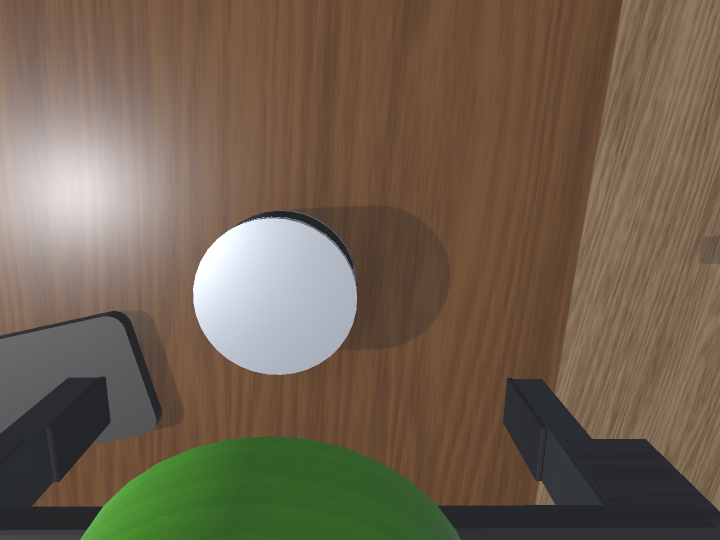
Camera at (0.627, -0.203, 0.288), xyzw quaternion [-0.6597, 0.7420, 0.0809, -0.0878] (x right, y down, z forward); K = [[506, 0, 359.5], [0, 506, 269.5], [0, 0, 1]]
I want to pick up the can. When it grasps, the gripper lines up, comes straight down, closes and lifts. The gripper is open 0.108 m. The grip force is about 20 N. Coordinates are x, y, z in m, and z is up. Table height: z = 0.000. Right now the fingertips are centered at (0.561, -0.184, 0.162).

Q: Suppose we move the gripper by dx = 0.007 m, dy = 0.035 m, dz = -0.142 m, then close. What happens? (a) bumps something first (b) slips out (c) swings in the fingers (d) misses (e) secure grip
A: e

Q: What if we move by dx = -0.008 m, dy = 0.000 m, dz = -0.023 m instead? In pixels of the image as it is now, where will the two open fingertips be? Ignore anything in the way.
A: (147, 385) and (484, 386)

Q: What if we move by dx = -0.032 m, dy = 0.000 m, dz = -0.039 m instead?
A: (178, 428) and (476, 428)

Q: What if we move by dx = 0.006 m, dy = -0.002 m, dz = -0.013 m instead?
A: (131, 359) and (497, 360)

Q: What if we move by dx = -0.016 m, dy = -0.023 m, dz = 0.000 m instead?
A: (204, 440) and (588, 440)

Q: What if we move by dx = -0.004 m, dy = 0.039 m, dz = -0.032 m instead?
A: (39, 376) and (361, 377)
